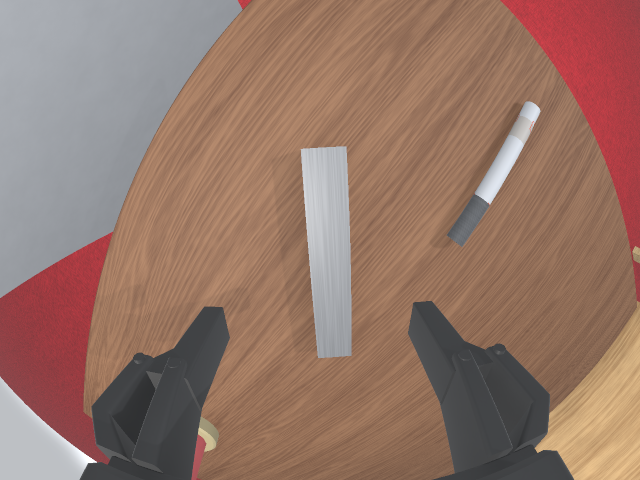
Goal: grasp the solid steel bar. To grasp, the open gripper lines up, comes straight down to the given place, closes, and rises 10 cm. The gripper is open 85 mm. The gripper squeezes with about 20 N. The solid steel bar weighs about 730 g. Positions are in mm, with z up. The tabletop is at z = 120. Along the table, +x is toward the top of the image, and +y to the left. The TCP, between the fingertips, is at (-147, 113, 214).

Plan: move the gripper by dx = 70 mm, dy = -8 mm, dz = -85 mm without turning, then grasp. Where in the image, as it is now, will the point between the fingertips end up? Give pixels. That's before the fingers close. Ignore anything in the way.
(328, 156)

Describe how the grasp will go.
It swings in the fingers, since they grip too far from its center of mass.

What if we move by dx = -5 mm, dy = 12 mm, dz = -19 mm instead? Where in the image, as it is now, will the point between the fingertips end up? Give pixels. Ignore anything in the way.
(295, 310)

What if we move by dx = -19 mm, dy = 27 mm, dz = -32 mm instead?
(271, 318)

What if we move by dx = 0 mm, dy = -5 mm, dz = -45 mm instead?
(326, 279)

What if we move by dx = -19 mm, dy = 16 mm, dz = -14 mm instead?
(288, 337)
